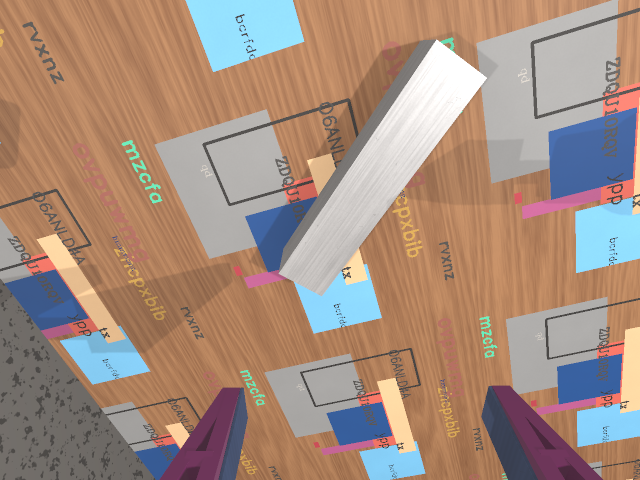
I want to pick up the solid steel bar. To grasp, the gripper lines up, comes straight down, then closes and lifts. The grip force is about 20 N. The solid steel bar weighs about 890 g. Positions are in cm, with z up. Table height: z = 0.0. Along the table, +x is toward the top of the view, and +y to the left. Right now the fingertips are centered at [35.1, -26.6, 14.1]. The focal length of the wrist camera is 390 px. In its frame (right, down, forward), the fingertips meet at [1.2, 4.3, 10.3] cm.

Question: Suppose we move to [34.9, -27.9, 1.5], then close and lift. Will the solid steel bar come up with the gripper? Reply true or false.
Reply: false

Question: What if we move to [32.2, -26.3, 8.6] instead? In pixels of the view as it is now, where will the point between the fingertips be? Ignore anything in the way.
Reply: [341, 345]

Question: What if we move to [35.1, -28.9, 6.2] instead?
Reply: [399, 258]
